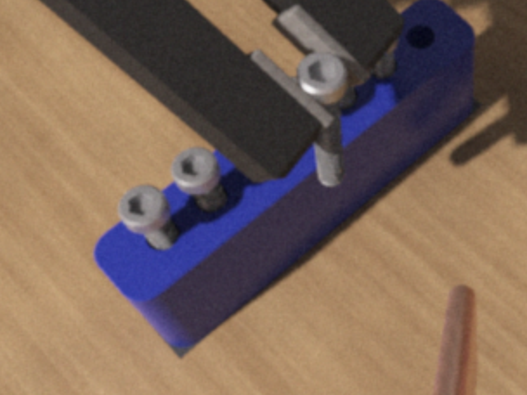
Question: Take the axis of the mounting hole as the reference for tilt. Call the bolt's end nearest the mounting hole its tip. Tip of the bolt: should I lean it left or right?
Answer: Right.
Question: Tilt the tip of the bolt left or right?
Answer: Right
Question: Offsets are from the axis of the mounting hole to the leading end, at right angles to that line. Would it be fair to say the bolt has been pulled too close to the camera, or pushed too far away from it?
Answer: pulled
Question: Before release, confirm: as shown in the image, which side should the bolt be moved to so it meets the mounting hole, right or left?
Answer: Right
